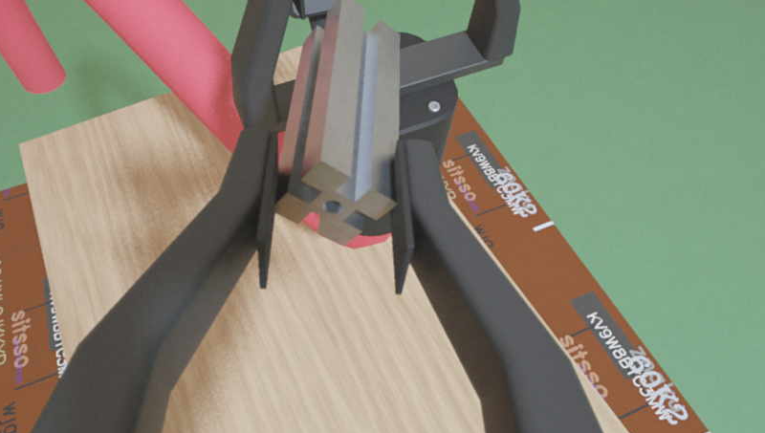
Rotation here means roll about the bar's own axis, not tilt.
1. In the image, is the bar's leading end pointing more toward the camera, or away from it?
away
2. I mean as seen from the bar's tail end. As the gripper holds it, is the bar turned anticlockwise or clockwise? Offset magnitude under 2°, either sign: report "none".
clockwise
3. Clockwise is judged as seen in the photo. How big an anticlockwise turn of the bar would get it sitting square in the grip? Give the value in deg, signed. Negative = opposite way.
+32
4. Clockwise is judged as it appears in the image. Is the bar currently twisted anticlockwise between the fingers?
no
